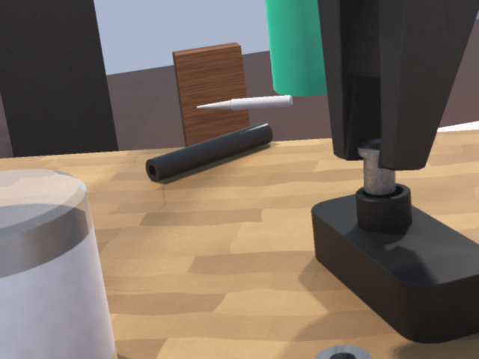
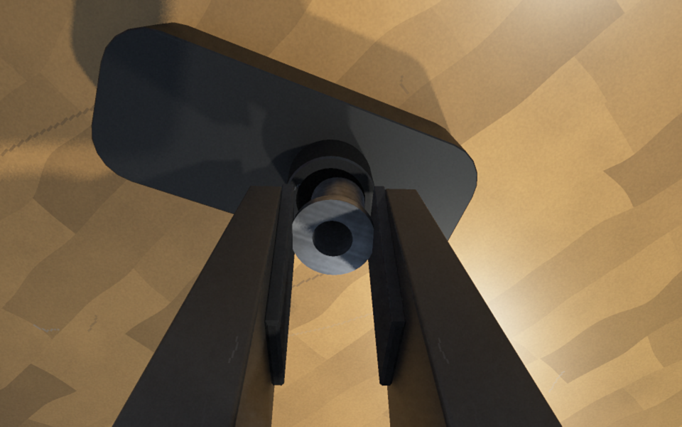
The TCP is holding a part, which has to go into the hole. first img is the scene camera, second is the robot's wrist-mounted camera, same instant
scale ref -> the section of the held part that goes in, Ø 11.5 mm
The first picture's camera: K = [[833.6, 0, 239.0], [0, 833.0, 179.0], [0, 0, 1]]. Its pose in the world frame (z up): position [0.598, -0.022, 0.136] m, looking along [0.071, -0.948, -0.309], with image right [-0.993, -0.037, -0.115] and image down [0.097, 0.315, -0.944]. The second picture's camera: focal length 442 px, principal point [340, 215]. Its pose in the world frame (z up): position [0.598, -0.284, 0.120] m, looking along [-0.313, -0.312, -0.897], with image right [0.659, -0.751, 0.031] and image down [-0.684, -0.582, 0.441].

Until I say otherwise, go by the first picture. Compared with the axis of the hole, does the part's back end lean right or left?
Right
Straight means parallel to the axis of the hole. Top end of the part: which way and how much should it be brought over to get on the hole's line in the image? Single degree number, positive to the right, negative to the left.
-3°
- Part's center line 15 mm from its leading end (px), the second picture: [333, 235]
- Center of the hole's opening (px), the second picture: [330, 200]
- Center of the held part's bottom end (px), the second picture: [337, 202]
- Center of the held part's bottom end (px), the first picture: [379, 188]
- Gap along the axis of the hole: 0.7 mm
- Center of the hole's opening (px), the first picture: [382, 191]
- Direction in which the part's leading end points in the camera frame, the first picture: [0.07, 0.92, 0.38]
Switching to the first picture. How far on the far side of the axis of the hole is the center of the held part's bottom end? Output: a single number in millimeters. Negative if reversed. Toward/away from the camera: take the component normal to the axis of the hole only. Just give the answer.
1.2
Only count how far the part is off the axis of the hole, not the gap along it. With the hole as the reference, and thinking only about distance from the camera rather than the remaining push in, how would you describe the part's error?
Further from the camera than the target
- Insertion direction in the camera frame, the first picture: [0.11, 0.94, 0.31]
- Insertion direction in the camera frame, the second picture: [-0.03, -0.44, 0.90]
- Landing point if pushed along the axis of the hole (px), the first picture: [379, 190]
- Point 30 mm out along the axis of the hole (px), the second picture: [332, 280]
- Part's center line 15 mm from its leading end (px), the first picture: [379, 150]
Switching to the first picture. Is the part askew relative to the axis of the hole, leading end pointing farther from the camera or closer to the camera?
Farther
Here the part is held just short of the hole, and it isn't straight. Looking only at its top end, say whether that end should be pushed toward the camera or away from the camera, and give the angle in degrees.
Away from the camera, 4°
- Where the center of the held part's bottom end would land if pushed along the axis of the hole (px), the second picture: [337, 201]
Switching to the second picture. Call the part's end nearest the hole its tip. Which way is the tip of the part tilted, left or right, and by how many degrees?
Right, 5 degrees
